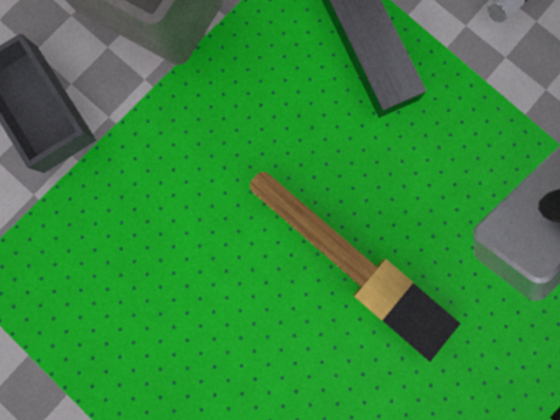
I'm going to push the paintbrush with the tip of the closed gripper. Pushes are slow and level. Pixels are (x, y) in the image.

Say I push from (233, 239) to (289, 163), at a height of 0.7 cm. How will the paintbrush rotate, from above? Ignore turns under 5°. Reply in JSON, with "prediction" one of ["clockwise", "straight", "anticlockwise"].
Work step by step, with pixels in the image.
In the image, it goes mostly up.
The center of mass is at (361, 271).
The push's line passes left of the center of mass.
Pushing up, left of the center of mass, turns it clockwise.
Answer: {"prediction": "clockwise"}
